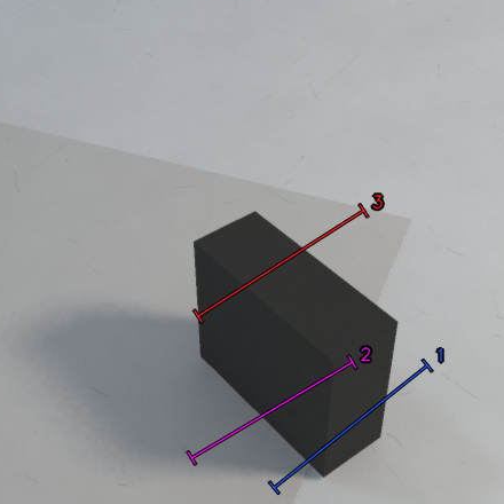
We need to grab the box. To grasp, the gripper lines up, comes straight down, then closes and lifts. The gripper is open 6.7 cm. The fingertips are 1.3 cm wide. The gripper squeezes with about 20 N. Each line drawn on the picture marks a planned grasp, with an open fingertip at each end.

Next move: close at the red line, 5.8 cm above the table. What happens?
The fingers miss it, and close on air.
